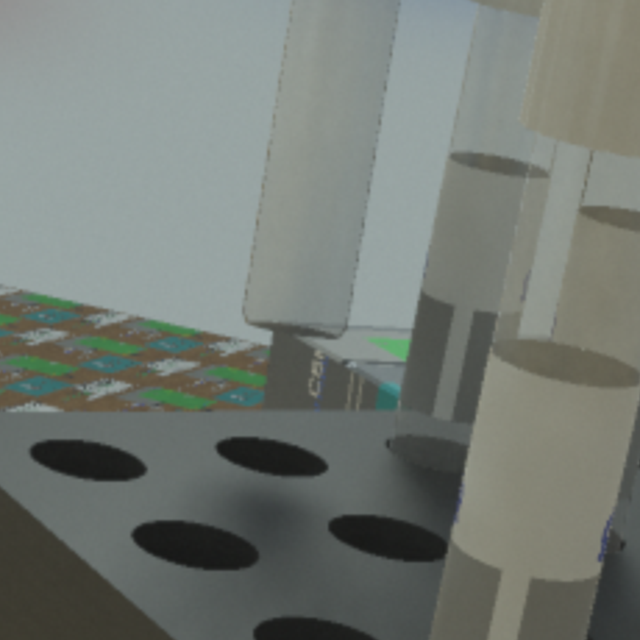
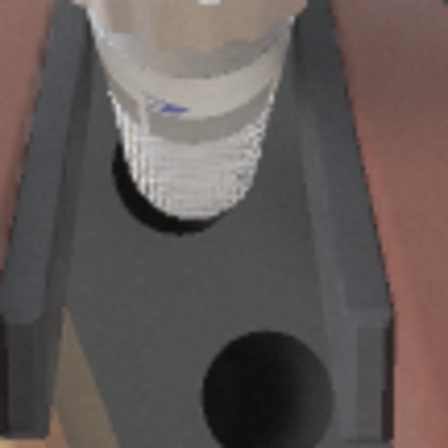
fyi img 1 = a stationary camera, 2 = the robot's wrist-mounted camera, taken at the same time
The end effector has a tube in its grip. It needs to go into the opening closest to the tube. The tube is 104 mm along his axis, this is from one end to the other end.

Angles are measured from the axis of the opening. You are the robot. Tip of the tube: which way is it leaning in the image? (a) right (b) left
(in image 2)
a
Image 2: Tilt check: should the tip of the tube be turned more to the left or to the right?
left
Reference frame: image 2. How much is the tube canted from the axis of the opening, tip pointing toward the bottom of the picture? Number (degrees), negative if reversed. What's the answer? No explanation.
1
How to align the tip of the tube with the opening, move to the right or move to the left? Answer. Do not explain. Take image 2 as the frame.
Right
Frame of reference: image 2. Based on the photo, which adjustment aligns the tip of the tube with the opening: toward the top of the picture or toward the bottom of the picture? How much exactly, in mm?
0.1 mm up
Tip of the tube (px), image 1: (292,329)
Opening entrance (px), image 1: (271,456)
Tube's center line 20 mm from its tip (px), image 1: (325,129)
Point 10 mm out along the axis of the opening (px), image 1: (289,361)
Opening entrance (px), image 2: (177,169)
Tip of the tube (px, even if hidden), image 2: (192,154)
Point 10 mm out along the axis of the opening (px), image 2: (195,157)
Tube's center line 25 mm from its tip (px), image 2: (192,114)
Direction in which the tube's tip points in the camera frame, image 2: [0.07, 0.24, 0.97]
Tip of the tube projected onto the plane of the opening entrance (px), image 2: (169,169)
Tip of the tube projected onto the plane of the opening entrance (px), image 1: (269,454)
